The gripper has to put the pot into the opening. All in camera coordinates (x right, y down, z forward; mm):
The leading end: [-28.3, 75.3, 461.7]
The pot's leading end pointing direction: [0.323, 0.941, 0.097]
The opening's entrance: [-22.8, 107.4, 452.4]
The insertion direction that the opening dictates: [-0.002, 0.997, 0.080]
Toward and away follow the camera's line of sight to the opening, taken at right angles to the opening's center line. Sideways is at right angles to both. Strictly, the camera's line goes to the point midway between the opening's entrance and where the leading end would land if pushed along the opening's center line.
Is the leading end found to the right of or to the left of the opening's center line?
Left
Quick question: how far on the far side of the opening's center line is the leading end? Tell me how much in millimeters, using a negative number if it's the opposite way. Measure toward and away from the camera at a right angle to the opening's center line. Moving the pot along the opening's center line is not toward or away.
12.1
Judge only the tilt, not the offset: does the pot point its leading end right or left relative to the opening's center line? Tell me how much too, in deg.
19 deg right
